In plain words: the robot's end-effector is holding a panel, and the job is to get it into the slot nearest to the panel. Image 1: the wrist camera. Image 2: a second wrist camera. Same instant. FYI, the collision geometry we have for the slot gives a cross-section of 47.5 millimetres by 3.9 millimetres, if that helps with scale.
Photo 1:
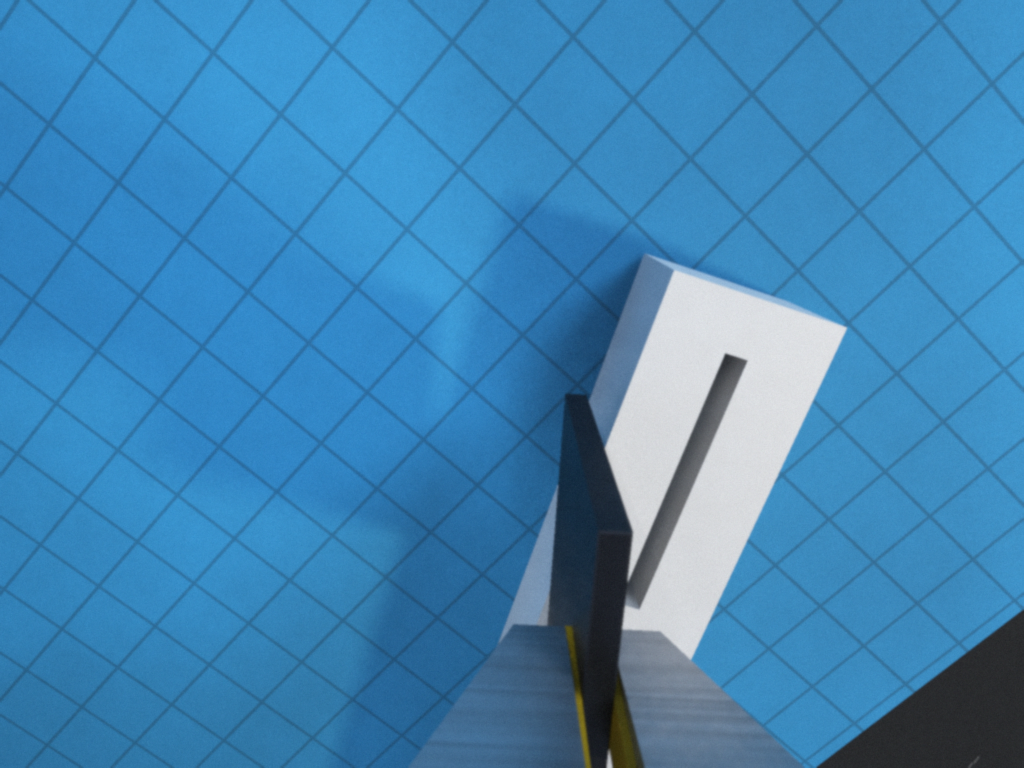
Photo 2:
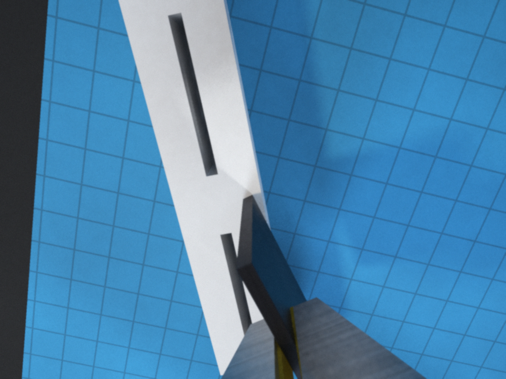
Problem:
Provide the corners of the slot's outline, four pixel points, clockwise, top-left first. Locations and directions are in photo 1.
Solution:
(725, 352), (748, 360), (639, 609), (618, 603)
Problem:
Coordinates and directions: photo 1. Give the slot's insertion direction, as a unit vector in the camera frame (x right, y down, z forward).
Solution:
[0.01, -0.28, 0.96]
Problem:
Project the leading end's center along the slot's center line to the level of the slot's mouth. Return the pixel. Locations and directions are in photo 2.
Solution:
(278, 255)
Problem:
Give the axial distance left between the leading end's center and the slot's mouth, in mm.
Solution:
0 mm
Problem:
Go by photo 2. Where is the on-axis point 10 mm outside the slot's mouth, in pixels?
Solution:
(238, 312)
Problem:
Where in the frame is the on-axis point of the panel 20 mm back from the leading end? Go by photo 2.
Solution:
(283, 288)
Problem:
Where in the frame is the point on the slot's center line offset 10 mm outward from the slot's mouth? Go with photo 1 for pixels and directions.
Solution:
(694, 516)
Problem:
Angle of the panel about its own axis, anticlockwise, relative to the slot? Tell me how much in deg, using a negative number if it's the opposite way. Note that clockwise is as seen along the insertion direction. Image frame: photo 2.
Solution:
15
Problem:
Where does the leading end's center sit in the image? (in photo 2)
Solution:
(278, 255)
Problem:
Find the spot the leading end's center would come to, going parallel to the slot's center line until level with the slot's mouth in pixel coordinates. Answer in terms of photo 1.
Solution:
(564, 526)
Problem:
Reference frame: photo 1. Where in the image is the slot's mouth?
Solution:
(679, 488)
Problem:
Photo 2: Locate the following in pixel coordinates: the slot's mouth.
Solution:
(240, 294)
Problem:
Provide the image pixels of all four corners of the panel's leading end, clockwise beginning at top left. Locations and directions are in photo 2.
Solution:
(242, 198), (252, 194), (310, 307), (301, 311)
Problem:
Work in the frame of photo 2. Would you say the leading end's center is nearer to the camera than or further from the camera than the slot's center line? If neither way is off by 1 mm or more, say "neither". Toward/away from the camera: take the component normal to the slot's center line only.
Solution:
nearer
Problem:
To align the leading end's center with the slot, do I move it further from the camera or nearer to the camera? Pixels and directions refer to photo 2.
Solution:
further
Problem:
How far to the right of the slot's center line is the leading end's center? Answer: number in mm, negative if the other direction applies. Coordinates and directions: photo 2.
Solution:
14
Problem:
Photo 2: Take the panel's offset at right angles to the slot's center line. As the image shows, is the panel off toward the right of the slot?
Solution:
Yes
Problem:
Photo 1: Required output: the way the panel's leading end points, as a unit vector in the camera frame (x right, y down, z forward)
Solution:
[0.01, -0.28, 0.96]
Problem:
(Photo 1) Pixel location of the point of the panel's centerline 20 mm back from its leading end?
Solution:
(574, 594)
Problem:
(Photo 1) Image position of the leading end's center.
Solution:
(564, 526)
